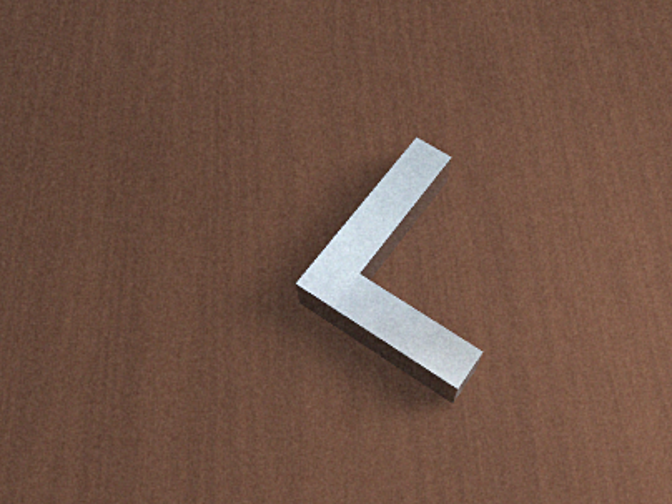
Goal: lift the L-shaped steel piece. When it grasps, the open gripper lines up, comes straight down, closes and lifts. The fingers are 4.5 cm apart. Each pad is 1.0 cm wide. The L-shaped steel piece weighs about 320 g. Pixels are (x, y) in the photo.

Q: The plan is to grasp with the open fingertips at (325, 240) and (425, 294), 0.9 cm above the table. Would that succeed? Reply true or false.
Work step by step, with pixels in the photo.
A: Way in: clear.
The fingers overlap it by 0.8 cm from their tips.
Width at the pads: 1.6 cm
Once gripped, the pads press on it head-on.
Weight: about 320 g
Center of mass: (387, 271), 1.4 cm horizontally from the middle of where it's gripped
The pads can hold that.
Answer: true
